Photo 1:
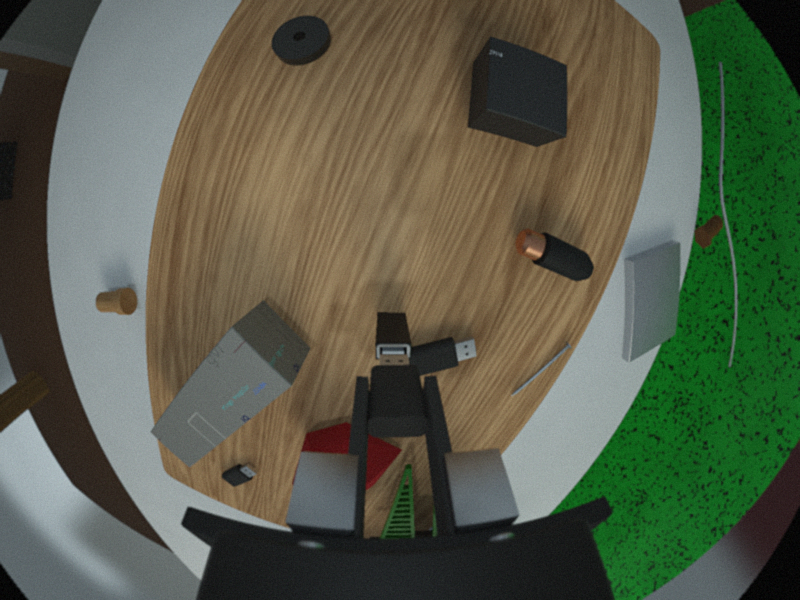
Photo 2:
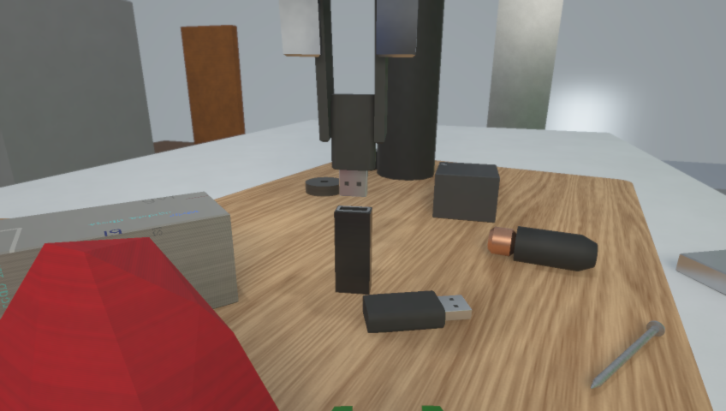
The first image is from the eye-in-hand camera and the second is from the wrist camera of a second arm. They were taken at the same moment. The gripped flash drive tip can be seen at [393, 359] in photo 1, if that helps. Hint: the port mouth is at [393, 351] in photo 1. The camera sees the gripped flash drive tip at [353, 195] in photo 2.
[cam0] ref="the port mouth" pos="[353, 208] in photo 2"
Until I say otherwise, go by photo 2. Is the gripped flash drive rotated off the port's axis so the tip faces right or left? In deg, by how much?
0°
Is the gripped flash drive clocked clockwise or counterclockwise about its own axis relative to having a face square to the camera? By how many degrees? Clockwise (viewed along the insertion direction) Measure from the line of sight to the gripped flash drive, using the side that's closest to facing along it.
8° clockwise
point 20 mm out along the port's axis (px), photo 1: [394, 376]
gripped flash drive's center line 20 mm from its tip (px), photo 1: [395, 385]
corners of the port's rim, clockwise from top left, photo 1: [379, 347], [407, 347], [406, 356], [379, 356]
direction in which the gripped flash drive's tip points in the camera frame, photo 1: [0.00, -0.31, 0.95]
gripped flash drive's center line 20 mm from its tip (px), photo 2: [353, 149]
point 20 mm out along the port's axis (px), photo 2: [353, 164]
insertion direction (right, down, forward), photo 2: [-0.01, 0.95, 0.30]
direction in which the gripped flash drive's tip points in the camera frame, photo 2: [-0.01, 0.95, 0.30]
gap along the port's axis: 6.4 mm
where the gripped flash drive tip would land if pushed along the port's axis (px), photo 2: [353, 208]
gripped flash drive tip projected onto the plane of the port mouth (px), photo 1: [393, 352]
